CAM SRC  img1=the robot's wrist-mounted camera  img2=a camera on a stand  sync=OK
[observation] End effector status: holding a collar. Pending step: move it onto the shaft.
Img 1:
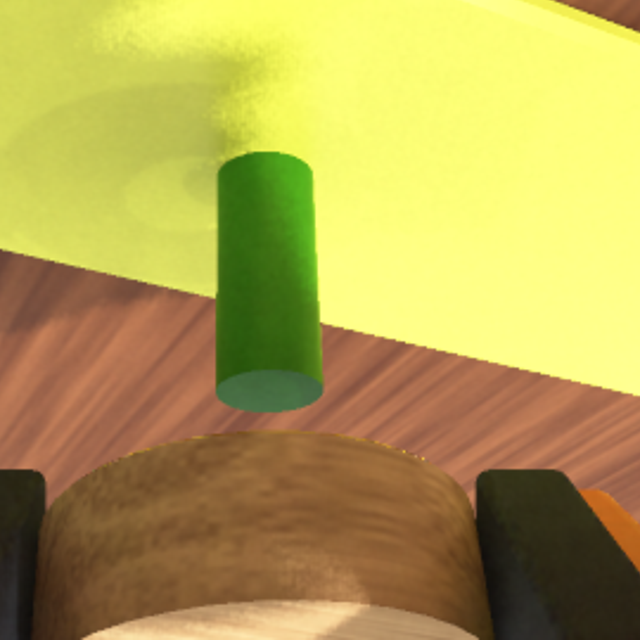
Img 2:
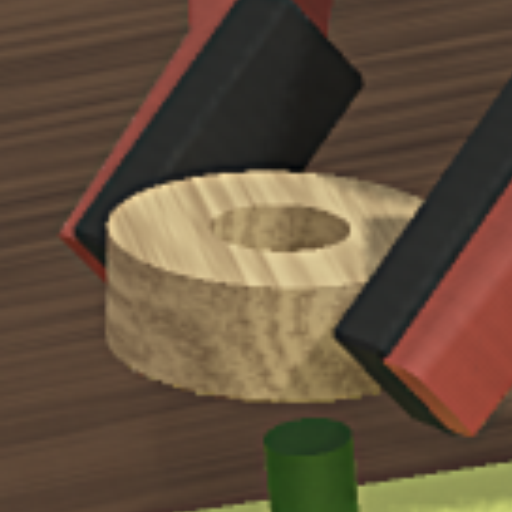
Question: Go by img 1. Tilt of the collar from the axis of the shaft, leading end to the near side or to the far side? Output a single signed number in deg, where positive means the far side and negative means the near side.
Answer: 7

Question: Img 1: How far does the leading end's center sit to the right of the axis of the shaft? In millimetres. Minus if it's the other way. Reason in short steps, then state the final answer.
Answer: Leading end at (257, 533), shaft at (269, 392)
Gap along the axis ≈ 9.7 mm
Pushed straight on, it lands at (255, 401)
Its miss has a component of 14.5 px left
Scale that way ≈ 13.54 px/mm
Offset = 14.5 / 13.54 = 1.1 mm
=> -1.1

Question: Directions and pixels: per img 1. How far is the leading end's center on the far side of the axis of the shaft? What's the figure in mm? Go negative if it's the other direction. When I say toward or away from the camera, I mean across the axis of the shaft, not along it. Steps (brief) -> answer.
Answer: Img 1: leading end at (257, 533), shaft at (269, 392)
Img 2: leading end at (276, 340), shaft at (307, 436)
Let g be the gap along the axis, d the offset away from img 1's camera, and s the offset to the right in img 1
s ≈ -1.1 mm
In img 1 it looks 9.6 mm out along the axis: 0.92 g + 0.38 d = 9.6
In img 2 it looks -1.9 mm across the axis (right is positive): -0.79 d + 0.62 s = -1.9
Solving: g = 9.8 mm, d = 1.5 mm
=> 1.5
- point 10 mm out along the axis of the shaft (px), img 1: (272, 530)
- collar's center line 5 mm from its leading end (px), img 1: (260, 605)
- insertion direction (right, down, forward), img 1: [-0.02, -0.80, 0.60]
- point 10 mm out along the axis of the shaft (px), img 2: (298, 334)
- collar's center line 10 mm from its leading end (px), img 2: (280, 233)
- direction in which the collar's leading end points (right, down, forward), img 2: [0.01, 0.93, 0.37]
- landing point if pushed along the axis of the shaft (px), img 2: (286, 439)
